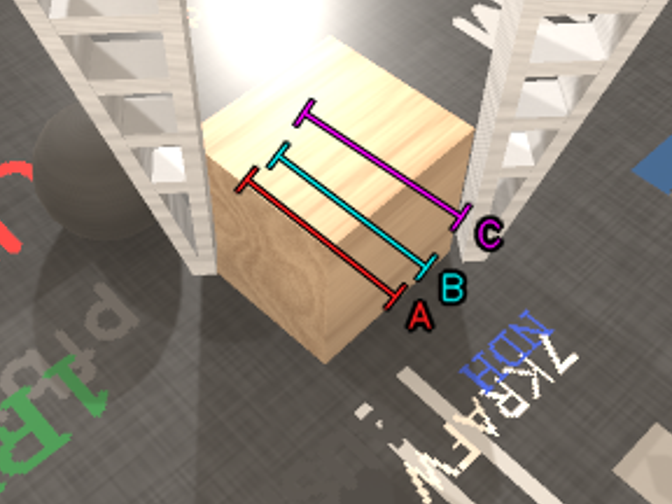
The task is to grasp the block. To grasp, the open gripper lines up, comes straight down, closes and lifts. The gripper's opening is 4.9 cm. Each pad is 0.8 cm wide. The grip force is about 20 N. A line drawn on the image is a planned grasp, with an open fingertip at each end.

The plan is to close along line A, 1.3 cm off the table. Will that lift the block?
Yes.
